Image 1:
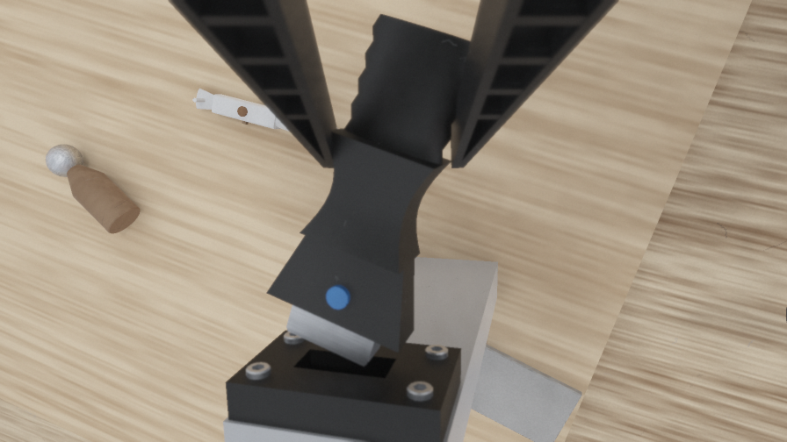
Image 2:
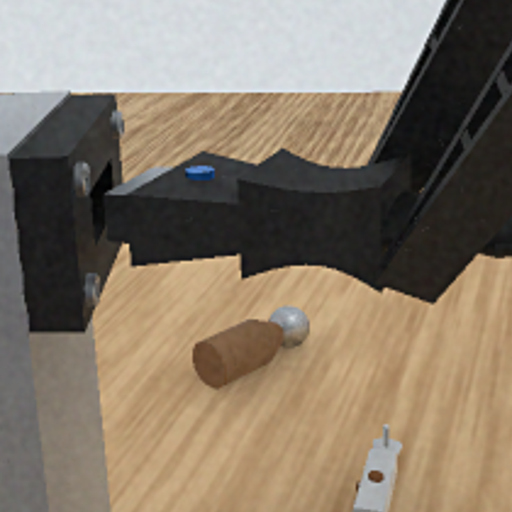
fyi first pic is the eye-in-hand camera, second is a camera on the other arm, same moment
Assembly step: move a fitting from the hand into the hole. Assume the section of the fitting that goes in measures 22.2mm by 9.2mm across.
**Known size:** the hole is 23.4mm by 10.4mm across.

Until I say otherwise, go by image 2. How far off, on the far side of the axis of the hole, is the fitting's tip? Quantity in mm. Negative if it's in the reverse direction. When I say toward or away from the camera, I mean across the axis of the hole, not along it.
4.4
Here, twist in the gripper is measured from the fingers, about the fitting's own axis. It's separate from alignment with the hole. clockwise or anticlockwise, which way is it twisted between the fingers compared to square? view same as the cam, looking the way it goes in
clockwise
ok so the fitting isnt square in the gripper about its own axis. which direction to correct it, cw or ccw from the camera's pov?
ccw
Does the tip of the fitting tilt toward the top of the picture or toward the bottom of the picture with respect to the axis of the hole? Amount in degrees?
Up, 5°
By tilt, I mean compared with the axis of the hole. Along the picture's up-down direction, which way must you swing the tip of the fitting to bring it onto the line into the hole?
Downward
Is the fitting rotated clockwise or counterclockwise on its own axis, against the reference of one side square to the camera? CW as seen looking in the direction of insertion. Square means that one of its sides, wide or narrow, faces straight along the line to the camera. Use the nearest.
Counterclockwise
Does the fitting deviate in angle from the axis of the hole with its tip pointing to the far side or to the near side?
Far side
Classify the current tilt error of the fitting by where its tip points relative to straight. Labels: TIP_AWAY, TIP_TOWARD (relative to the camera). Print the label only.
TIP_AWAY
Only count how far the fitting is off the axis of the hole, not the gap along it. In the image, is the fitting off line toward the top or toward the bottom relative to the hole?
Toward the bottom
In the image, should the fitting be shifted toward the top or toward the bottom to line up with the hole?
Toward the top
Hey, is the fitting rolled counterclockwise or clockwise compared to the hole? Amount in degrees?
Clockwise, 3°
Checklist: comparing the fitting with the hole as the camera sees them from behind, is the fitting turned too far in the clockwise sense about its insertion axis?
Yes
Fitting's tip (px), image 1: [332, 341]
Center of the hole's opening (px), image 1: [345, 362]
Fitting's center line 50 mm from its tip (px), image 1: [390, 152]
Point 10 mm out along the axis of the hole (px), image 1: [344, 324]
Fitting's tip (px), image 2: [130, 202]
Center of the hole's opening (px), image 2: [103, 199]
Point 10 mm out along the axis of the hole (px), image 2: [155, 198]
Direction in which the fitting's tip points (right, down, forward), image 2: [-0.90, -0.06, 0.44]
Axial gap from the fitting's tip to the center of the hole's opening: 4.5 mm
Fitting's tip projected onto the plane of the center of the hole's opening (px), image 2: [107, 202]
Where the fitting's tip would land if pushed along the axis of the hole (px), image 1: [332, 357]
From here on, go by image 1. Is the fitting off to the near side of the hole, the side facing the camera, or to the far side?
far
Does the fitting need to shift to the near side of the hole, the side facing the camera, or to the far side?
near
